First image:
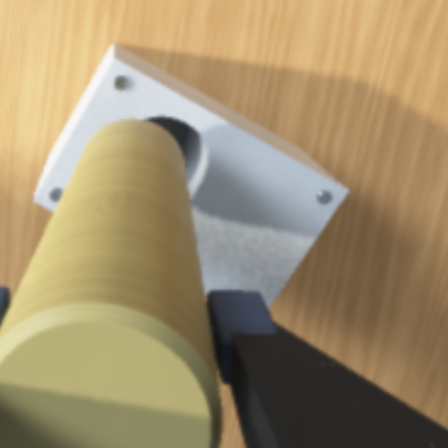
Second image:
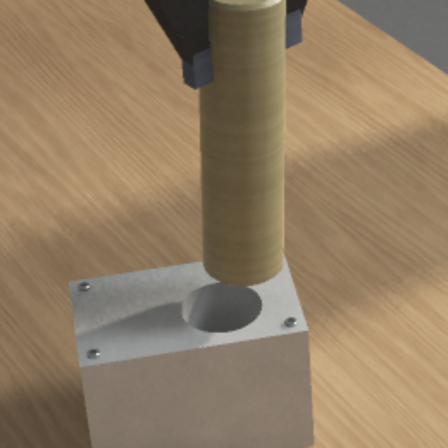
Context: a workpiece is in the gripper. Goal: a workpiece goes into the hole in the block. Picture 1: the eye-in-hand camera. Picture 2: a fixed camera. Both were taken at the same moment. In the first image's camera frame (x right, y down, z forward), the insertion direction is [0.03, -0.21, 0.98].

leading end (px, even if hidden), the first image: [132, 168]
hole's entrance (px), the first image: [160, 164]
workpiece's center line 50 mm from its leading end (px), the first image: [123, 231]
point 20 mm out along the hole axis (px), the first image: [165, 182]
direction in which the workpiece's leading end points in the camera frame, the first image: [0.10, -0.21, 0.97]
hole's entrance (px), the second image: [221, 307]
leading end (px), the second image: [243, 265]
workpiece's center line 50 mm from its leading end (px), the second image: [242, 150]
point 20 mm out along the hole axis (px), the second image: [218, 264]
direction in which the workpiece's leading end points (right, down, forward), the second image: [-0.02, 0.86, 0.51]
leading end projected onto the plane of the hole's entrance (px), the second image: [246, 299]
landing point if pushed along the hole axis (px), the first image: [130, 154]
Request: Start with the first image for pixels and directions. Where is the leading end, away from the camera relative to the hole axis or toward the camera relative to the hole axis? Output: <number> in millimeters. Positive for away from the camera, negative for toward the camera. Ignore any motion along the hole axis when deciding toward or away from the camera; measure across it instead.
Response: -4.8
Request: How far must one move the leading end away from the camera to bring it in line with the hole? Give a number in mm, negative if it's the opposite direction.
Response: 4.8
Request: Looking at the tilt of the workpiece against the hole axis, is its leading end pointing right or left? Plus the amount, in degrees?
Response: right, 4°
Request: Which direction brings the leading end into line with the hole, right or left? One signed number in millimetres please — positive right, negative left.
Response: 8.5
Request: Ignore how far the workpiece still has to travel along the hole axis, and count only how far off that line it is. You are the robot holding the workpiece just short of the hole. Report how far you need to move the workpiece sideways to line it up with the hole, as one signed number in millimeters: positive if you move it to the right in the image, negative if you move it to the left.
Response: +8.5 mm
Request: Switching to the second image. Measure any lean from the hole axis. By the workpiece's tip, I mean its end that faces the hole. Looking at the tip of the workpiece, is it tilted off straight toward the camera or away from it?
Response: Toward
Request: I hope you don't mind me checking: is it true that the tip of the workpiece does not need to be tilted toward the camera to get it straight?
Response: Yes
